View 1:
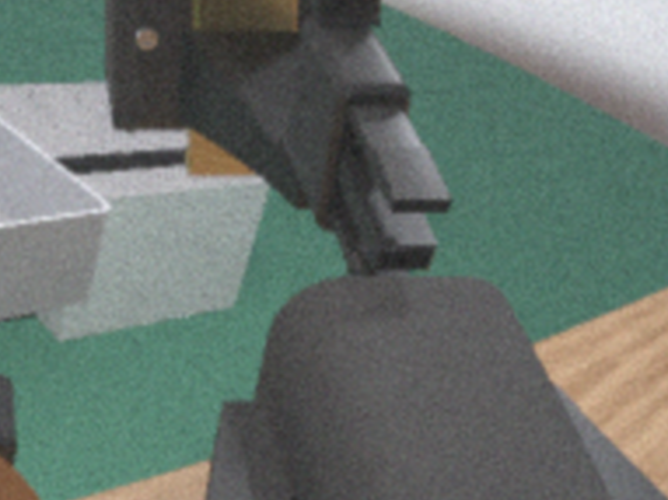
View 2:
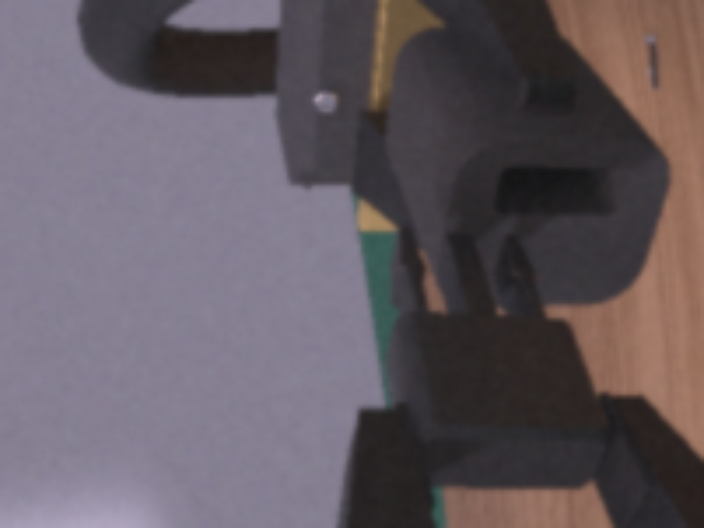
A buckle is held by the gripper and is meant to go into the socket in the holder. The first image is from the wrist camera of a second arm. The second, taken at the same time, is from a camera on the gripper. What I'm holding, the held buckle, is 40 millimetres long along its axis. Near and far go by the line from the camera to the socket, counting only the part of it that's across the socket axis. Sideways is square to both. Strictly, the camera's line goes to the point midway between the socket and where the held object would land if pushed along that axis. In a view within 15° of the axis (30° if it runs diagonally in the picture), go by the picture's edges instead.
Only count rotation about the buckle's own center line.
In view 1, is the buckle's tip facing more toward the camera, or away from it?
Toward
